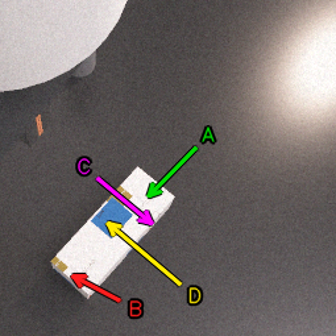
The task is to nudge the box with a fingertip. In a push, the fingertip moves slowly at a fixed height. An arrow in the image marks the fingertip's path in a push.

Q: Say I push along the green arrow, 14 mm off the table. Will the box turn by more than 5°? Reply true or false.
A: false
